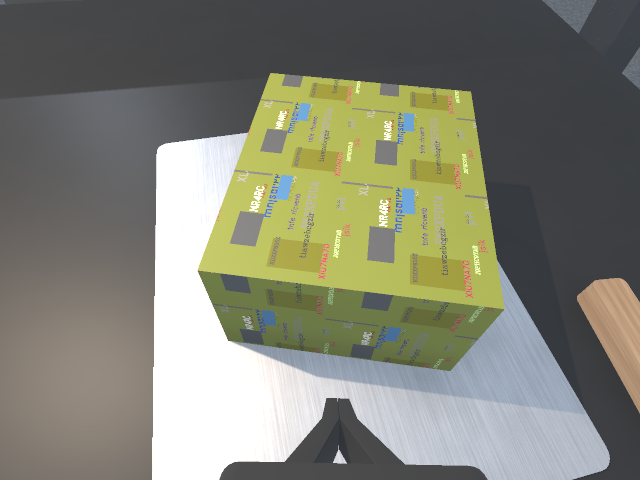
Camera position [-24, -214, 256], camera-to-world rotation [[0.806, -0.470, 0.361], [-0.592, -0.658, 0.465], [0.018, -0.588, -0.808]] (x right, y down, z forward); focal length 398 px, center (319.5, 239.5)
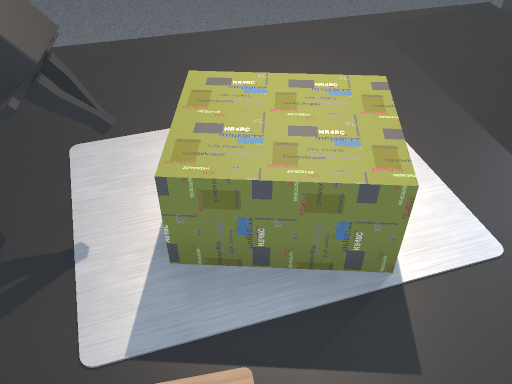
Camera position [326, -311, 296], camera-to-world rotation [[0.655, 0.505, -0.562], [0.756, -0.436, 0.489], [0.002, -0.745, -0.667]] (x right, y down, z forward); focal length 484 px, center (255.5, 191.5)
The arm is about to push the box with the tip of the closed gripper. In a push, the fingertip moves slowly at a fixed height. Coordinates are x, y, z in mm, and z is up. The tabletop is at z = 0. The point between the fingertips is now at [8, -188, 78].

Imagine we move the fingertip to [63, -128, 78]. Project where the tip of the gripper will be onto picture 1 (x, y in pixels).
[349, 253]

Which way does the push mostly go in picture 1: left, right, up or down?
up

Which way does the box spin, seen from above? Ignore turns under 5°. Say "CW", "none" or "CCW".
none

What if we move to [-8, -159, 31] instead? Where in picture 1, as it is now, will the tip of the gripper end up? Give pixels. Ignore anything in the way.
[275, 404]
